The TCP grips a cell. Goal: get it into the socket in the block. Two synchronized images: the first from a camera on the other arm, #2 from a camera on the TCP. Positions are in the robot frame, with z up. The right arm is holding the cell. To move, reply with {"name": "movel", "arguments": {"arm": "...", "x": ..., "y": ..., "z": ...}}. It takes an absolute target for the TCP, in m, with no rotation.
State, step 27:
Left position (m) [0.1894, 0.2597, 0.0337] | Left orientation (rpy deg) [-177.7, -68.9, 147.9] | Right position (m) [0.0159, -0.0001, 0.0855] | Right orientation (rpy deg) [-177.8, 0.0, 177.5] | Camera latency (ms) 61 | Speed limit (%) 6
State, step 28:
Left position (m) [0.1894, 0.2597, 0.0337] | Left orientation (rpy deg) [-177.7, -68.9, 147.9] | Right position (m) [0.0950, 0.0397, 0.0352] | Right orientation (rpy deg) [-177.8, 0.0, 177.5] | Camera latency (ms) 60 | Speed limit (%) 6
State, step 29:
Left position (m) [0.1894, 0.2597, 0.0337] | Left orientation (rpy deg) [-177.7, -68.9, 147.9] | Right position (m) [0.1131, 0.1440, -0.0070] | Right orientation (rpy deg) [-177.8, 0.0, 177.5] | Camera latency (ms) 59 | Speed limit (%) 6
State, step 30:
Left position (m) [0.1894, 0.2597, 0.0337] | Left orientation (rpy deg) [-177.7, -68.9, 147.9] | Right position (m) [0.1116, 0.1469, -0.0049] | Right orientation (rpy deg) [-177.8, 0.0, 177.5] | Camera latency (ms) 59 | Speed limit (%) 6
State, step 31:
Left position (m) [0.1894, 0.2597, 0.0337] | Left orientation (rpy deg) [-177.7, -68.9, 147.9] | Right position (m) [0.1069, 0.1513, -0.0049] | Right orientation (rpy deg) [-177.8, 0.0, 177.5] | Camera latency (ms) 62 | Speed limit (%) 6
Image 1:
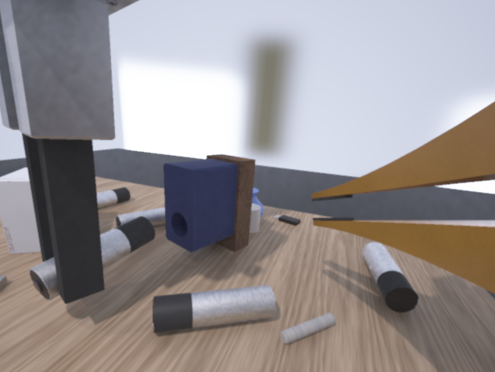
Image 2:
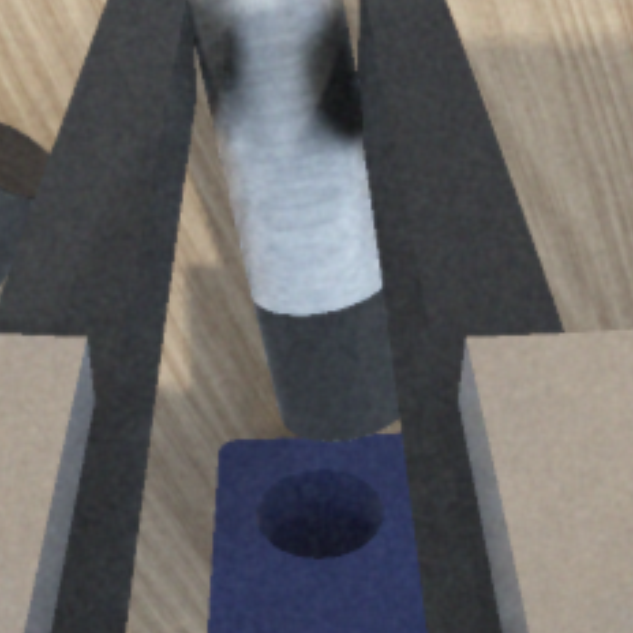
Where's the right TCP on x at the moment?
0.1069 m
